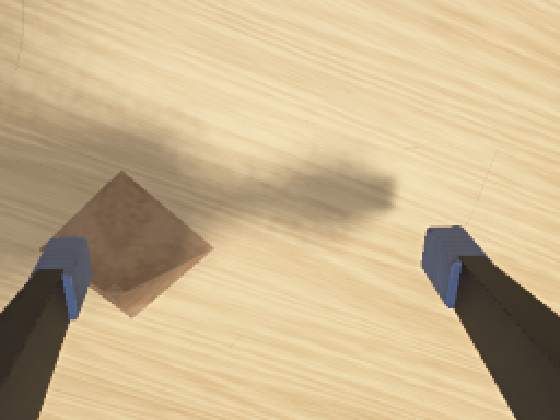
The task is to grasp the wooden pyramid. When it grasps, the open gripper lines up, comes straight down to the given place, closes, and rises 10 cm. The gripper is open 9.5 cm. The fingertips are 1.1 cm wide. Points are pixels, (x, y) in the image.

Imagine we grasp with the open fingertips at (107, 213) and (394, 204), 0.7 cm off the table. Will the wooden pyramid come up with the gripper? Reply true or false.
false
